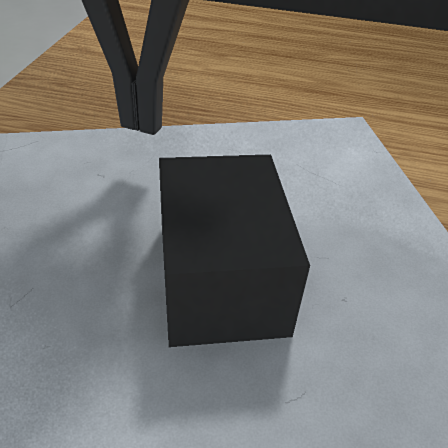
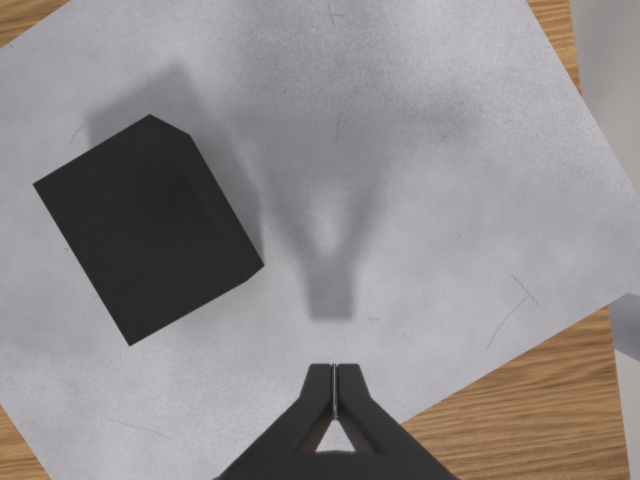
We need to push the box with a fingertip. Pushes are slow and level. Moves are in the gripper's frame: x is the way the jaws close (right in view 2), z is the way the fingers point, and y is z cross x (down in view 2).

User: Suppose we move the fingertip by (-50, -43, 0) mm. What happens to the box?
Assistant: It slides along with almost no turn.

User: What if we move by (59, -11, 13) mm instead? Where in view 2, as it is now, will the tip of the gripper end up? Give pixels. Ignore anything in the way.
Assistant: (478, 335)

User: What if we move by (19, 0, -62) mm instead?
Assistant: (416, 476)

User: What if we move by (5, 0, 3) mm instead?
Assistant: (347, 372)

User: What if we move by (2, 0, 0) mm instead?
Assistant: (339, 375)

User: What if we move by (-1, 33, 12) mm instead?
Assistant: (334, 441)

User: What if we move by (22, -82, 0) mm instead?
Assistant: (391, 161)
